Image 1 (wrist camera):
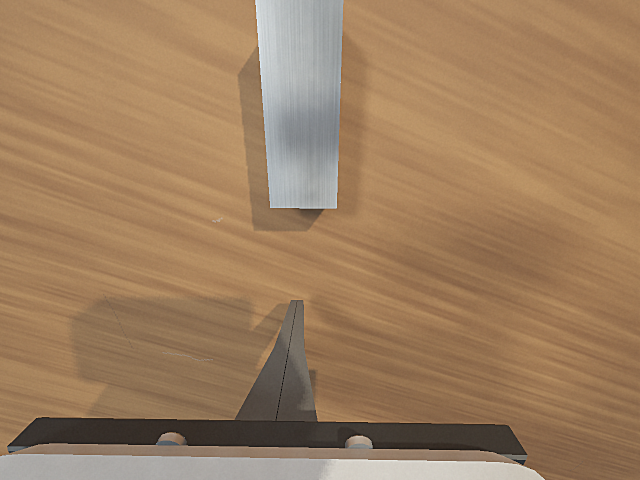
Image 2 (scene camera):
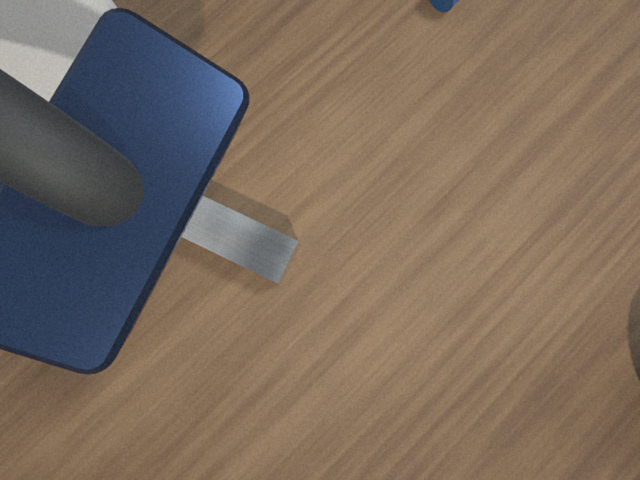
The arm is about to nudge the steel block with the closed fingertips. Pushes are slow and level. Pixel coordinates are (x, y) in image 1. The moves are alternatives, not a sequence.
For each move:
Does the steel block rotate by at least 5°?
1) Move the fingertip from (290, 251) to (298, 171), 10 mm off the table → No
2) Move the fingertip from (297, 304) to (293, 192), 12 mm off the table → No
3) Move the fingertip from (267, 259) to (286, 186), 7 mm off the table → No
